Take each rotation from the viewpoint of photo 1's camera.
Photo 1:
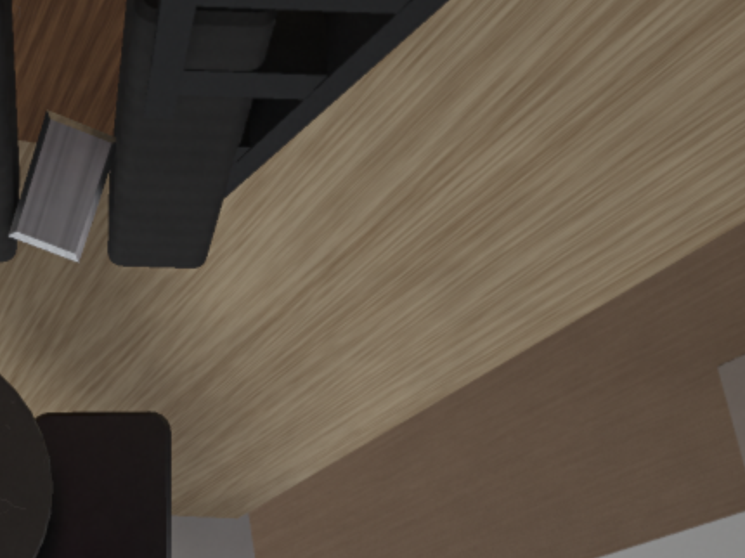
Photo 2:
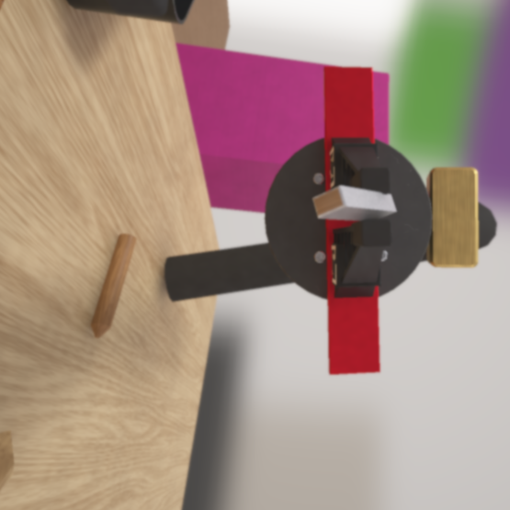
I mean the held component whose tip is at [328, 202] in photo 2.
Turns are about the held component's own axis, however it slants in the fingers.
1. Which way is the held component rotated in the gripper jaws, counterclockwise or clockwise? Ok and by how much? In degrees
Clockwise, 18 deg
